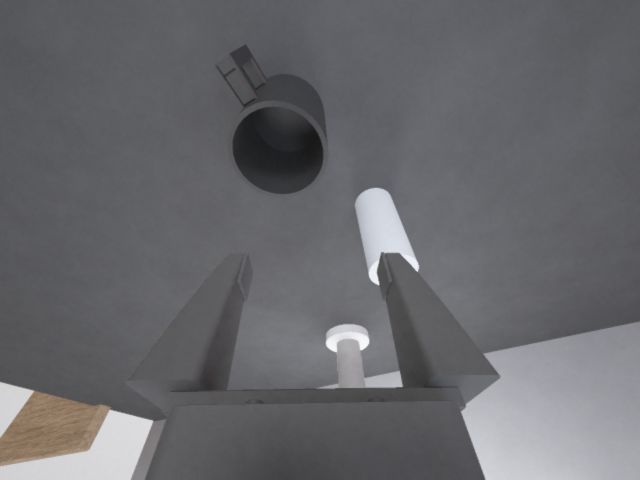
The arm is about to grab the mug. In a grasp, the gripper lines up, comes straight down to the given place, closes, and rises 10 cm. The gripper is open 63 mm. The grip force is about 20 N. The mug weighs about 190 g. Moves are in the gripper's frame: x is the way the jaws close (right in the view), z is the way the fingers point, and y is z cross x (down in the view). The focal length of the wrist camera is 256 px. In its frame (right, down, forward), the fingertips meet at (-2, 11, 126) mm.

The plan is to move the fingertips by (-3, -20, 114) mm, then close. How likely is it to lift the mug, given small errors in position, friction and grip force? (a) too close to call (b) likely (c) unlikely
b
